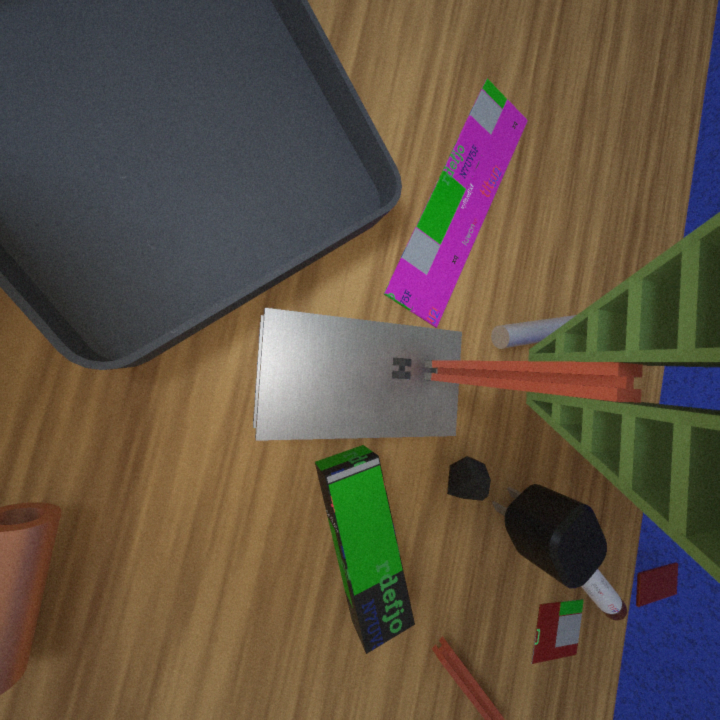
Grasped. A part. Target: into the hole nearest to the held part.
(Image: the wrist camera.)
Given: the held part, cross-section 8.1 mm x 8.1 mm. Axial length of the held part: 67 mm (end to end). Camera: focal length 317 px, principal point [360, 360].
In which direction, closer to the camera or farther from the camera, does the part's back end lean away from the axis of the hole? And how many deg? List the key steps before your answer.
If it were straight, the part would be seen about 35° from end-on
It's seen about 35° from end-on
Its back end leans 35 - 35 = 0°
=> 0°
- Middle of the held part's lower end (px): [440, 370]
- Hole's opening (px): [433, 370]
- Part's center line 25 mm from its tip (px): [484, 373]
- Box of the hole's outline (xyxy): [424, 359, 442, 381]
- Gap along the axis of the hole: 4.9 mm
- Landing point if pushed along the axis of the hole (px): [433, 370]
